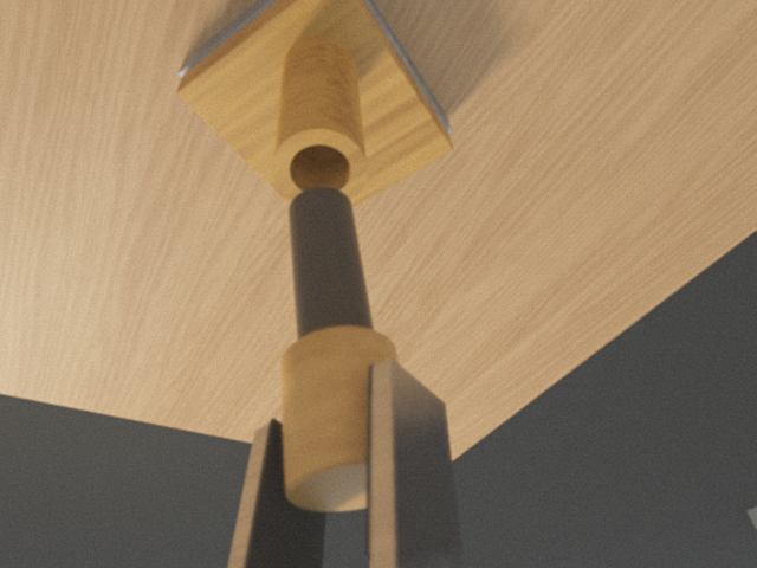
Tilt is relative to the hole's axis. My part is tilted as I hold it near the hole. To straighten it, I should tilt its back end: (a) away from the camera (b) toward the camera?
b
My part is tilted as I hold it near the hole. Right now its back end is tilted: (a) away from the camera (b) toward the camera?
a
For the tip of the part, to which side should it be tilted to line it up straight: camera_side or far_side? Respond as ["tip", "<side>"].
["tip", "far_side"]
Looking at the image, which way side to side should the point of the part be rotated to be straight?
Right
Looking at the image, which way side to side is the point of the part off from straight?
Left
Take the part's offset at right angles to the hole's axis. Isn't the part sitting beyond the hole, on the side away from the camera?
No
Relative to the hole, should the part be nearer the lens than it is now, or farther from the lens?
Farther
